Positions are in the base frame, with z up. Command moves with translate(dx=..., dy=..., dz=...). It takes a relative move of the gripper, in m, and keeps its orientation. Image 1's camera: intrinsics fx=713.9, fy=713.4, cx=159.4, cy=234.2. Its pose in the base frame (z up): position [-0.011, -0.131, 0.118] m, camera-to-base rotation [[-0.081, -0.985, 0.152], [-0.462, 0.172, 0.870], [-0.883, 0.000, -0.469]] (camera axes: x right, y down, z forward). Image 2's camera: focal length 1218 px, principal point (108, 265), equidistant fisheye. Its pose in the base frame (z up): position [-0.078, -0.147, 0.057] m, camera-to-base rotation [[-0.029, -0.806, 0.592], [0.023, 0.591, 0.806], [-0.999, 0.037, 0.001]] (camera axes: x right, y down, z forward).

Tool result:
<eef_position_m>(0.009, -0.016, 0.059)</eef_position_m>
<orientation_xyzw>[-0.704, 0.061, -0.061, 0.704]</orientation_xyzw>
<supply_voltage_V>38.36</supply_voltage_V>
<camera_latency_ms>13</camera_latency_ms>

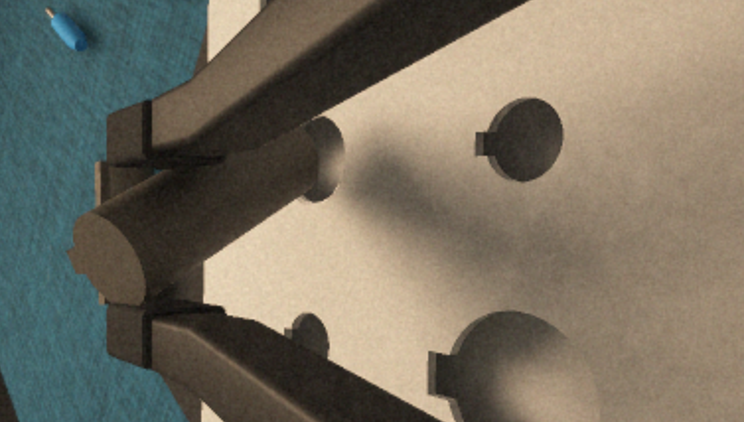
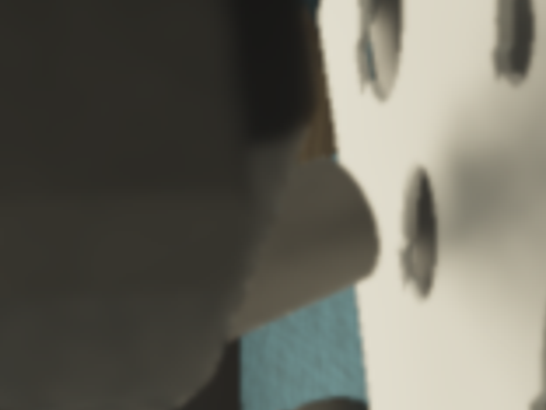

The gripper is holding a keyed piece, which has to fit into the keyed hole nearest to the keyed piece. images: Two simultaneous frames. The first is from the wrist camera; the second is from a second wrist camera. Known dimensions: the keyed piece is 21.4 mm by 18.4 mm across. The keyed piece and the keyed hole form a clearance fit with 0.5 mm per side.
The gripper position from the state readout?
(0.009, -0.016, 0.059)

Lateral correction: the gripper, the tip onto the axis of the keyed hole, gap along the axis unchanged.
translate(dx=0.001, dy=0.005, dz=0.000)

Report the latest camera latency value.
13 ms
